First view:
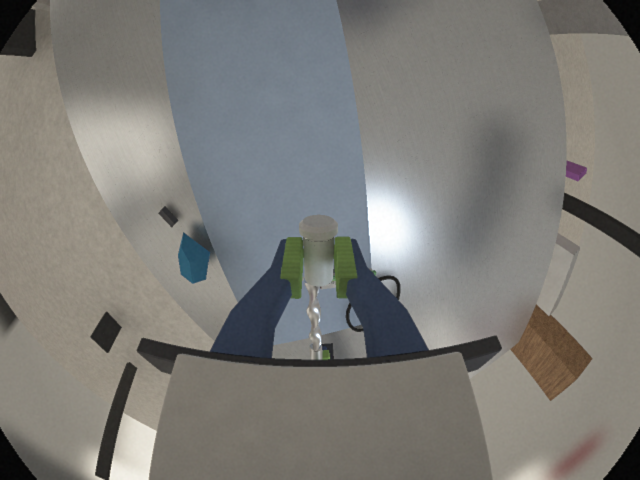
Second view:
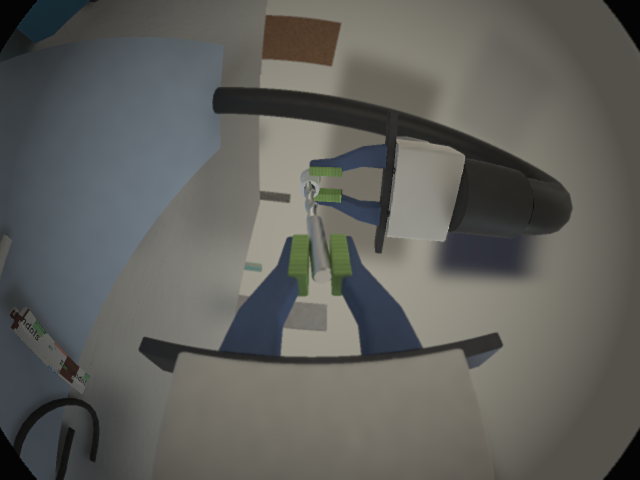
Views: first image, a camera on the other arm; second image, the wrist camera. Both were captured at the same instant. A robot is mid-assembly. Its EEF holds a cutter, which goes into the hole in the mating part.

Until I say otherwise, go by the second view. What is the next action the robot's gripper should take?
Swing the cutter's back end 5° to the left, pivoting on its leading end. Move the cutter 0.6 mm to the right and 3.5 mm further from the camera. Then push it straight in.
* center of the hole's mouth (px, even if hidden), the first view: [318, 277]
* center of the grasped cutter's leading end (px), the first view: [311, 281]
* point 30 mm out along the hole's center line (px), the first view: [319, 317]
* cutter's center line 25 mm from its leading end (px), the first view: [313, 317]
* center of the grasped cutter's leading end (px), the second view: [309, 186]
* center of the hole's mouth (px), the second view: [309, 189]
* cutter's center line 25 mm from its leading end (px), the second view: [311, 200]
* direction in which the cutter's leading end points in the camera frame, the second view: [-0.09, -0.56, 0.82]
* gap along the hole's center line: 2.8 mm
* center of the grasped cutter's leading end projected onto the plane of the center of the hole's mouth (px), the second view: [309, 185]
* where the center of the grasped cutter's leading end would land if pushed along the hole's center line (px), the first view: [311, 277]
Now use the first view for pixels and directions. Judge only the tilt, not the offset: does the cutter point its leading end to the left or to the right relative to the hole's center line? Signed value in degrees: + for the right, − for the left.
-1
